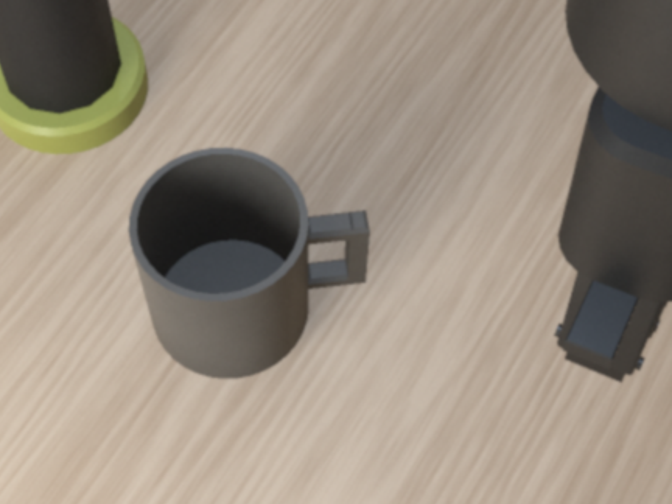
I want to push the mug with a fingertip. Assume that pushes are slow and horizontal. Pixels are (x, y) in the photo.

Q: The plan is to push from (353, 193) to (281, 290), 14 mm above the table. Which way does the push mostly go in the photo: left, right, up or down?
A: down

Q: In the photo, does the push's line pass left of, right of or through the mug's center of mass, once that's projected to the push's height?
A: Right of it

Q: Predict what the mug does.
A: It slides, and turns clockwise by about 10° (seen from above).
